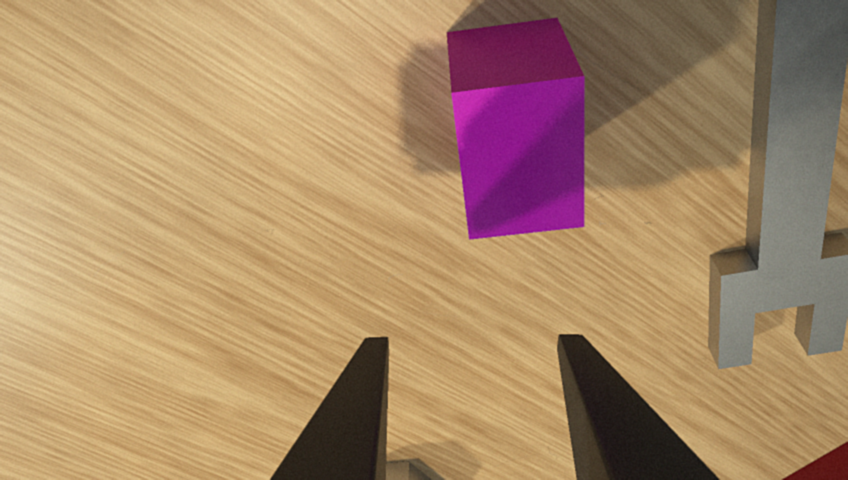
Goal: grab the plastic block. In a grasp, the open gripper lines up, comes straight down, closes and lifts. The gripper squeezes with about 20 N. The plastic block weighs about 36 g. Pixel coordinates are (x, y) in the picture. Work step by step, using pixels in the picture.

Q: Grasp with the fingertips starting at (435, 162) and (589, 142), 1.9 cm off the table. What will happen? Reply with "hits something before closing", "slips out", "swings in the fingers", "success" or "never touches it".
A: Way in: clear.
The fingers overlap it by 1.8 cm from their tips.
Width at the pads: 2.7 cm
Once gripped, the pads press on it head-on.
Weight: about 36 g
Center of mass: (513, 127), 0.7 cm horizontally from the middle of where it's gripped
The pads can hold that.
Answer: success
